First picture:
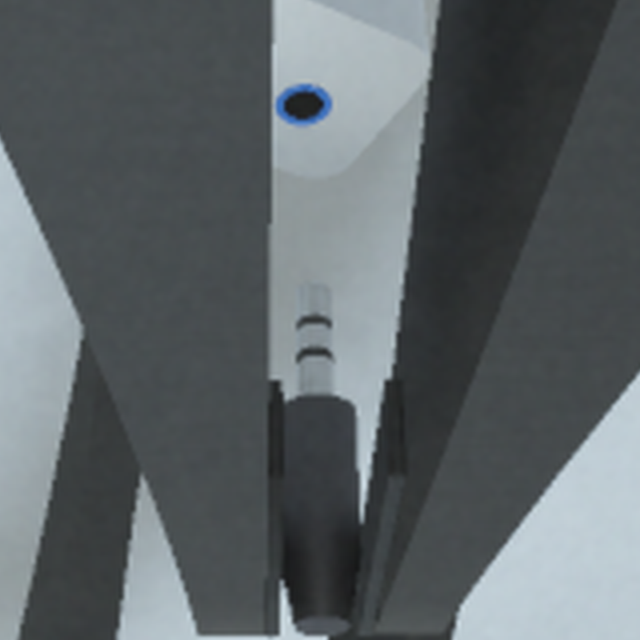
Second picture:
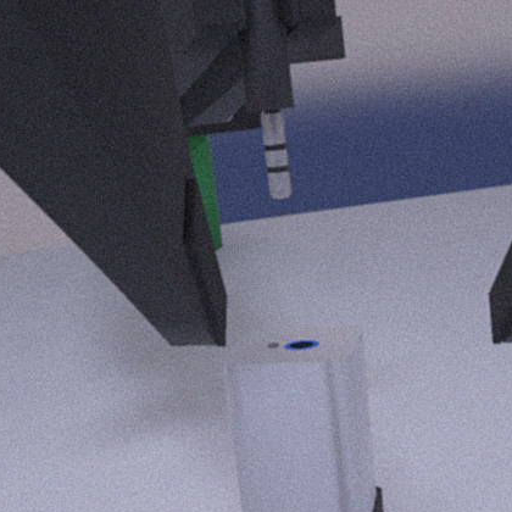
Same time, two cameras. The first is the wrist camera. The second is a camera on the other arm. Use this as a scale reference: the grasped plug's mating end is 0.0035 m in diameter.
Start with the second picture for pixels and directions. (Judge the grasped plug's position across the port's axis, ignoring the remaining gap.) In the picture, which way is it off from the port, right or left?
left

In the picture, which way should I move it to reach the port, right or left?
right

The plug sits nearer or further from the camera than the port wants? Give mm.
Further, 2.7 mm.
